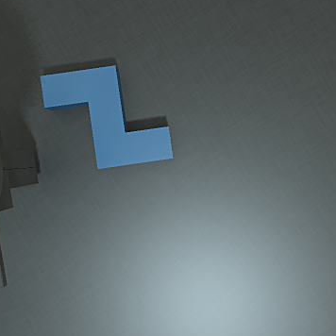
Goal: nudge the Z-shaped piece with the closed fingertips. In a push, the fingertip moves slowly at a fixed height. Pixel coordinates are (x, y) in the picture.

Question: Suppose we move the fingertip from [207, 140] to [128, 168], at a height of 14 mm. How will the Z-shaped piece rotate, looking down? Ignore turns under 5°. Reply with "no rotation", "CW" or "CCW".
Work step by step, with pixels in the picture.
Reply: In the picture, it goes mostly left.
The center of mass is at [108, 118].
The push's line passes below the center of mass.
Pushing left, below the center of mass, turns it clockwise.
Answer: CW
